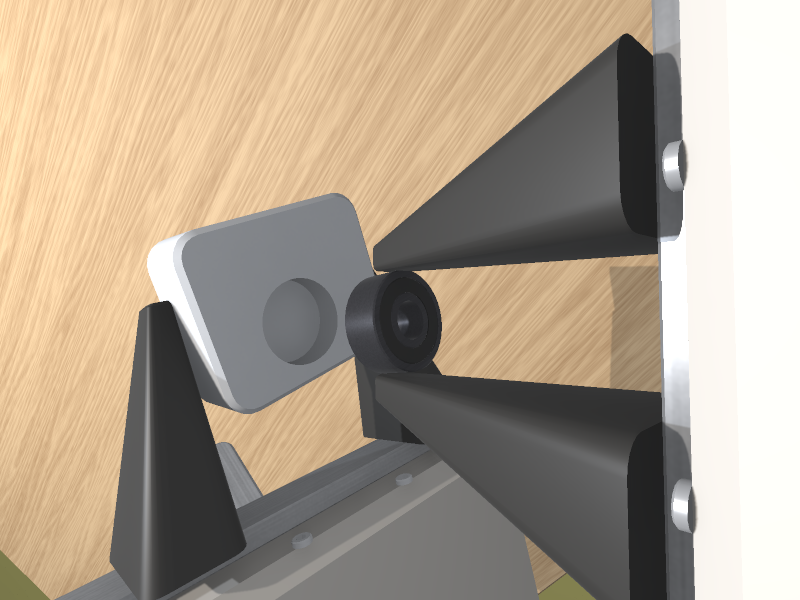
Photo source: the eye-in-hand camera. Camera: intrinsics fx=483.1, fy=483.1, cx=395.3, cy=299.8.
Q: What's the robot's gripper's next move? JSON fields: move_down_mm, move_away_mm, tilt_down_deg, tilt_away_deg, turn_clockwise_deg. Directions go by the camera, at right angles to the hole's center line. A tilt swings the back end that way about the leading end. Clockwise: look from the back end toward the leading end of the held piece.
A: {"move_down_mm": -0.4, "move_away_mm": -3.8, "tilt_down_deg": 7, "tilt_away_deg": -3, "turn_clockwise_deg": 0}
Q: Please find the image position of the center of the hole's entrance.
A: [302, 321]
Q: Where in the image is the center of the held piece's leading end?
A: [382, 324]
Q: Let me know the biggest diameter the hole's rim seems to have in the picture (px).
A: 87
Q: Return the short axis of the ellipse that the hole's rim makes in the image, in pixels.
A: 75
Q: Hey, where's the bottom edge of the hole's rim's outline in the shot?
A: [301, 364]
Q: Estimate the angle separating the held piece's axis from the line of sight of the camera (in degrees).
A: 45
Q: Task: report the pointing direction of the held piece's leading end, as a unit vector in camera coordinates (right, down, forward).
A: [-0.72, 0.14, 0.68]
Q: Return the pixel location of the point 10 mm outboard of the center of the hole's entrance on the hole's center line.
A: [324, 321]
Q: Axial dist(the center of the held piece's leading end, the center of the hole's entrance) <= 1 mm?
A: No
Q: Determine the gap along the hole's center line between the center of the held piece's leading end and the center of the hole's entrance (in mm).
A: 27
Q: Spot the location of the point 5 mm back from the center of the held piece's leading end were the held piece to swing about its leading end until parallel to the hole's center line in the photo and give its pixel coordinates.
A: [397, 324]
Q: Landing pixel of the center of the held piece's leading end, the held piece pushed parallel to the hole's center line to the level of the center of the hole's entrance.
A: [314, 322]
